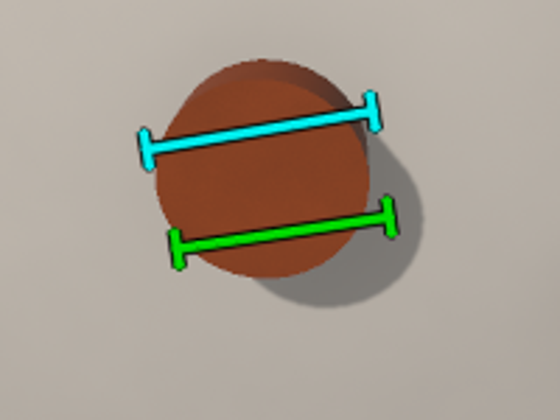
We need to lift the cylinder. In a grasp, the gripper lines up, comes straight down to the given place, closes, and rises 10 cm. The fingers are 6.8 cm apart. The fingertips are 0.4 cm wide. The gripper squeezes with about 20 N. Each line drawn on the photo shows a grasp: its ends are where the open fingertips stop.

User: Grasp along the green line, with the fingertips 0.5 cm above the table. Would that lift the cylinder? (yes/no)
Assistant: no
